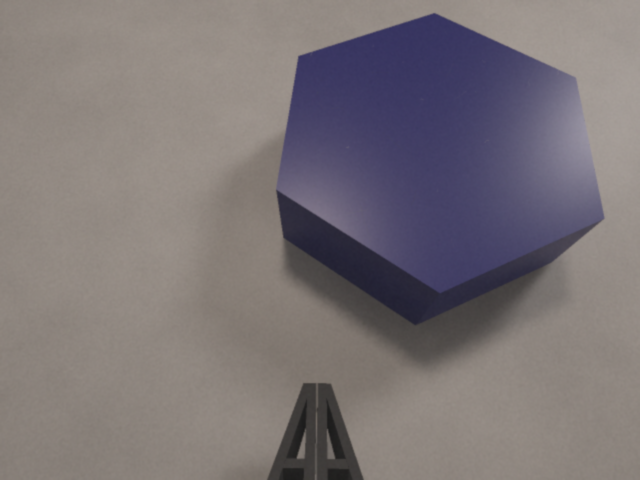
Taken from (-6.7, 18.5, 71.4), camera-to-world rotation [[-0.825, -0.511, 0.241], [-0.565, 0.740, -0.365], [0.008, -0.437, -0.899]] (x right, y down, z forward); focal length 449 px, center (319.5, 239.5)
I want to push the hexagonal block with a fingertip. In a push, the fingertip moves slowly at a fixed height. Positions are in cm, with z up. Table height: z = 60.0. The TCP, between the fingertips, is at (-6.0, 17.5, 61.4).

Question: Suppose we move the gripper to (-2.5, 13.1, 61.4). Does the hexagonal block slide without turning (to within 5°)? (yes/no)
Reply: no

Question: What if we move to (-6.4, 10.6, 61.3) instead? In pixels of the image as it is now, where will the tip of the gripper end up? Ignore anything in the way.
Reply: (472, 181)
